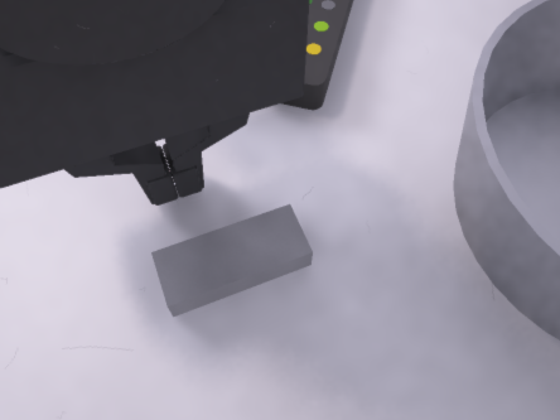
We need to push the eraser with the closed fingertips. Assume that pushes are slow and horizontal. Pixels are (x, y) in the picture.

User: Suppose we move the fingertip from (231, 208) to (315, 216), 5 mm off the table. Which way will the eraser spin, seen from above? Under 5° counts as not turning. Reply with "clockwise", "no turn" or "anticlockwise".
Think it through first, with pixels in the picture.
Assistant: In the picture, it goes mostly right.
The center of mass is at (233, 258).
The push's line passes above the center of mass.
Pushing right, above the center of mass, turns it clockwise.
Answer: clockwise
